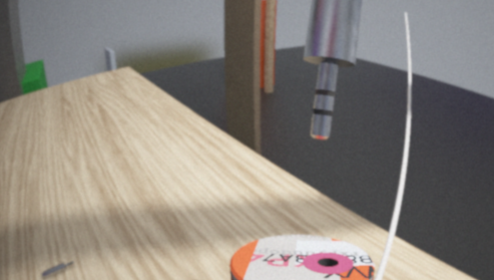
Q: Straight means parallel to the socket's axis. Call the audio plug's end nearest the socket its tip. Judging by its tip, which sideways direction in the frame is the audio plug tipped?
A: Left
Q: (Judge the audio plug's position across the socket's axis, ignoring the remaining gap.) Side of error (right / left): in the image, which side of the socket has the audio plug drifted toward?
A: Left
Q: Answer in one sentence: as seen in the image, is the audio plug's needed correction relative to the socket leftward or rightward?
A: Its needed correction is rightward.
